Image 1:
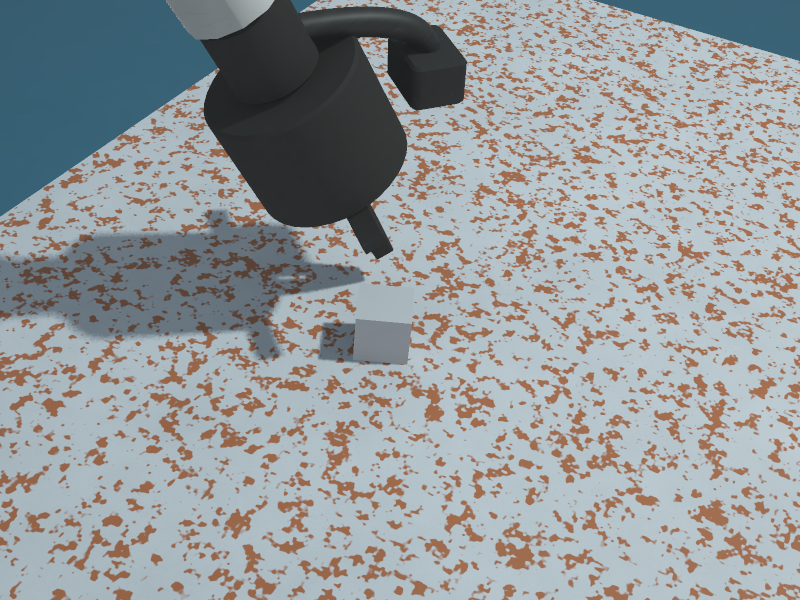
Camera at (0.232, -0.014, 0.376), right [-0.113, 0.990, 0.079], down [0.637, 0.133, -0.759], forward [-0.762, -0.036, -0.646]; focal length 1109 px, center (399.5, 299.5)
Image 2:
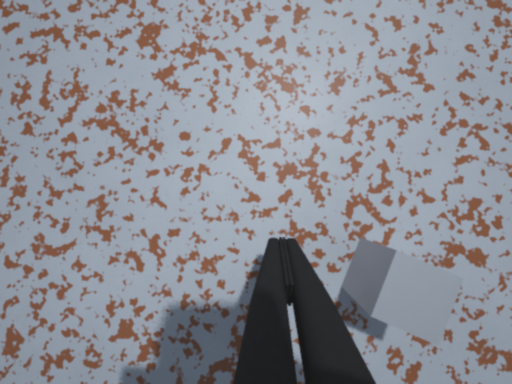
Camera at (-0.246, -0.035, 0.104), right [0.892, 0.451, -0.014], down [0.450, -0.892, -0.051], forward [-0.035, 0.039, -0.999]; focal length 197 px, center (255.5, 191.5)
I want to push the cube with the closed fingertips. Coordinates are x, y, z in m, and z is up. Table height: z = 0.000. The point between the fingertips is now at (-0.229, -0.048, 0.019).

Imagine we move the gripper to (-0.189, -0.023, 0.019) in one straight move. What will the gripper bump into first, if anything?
The cube
